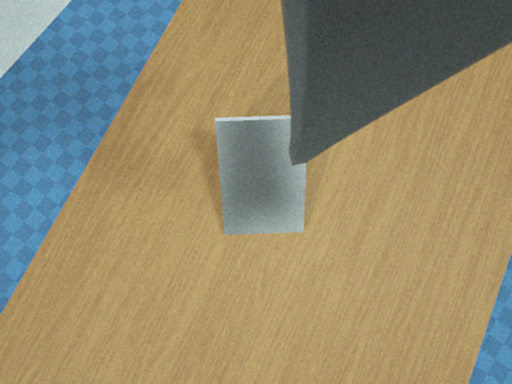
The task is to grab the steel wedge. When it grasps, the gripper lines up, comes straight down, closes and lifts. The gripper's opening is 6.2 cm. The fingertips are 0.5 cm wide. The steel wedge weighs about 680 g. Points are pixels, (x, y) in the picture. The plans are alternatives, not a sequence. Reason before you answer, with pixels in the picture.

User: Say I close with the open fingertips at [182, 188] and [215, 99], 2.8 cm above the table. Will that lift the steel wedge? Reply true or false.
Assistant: Way in: clear.
Between the pads: nothing. They close 0.6 cm to the side of it.
Answer: false

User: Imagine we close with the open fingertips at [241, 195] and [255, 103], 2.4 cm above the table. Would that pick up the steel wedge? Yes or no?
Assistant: Way in: clear.
The fingers overlap it by 1.8 cm from their tips.
They meet a corner or a slope.
That's too steep for friction to hold.
Answer: No
